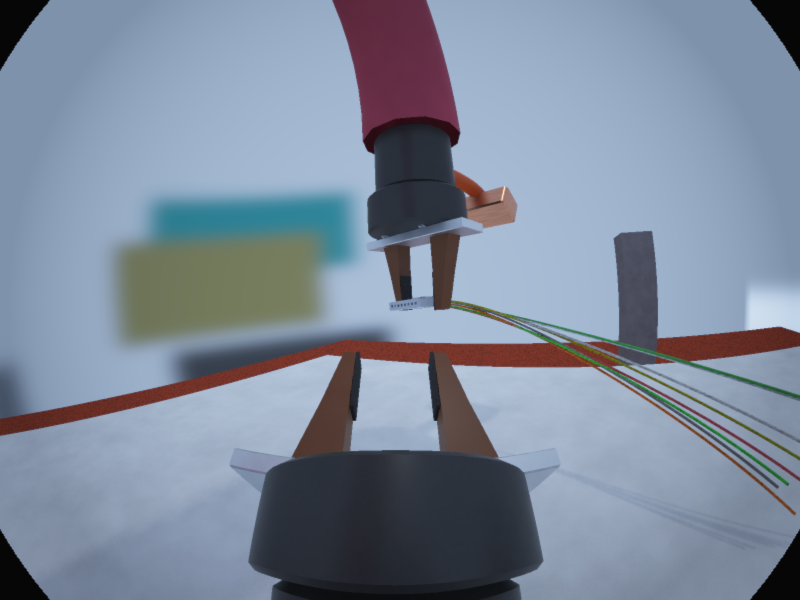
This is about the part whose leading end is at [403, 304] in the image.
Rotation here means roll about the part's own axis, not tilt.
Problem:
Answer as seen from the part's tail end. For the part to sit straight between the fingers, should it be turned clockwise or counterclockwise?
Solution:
counterclockwise

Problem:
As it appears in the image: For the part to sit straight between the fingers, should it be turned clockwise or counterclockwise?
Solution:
clockwise

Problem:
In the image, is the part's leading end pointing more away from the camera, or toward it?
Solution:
toward

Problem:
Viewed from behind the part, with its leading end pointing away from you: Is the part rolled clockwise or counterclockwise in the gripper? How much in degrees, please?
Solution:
clockwise, 4°
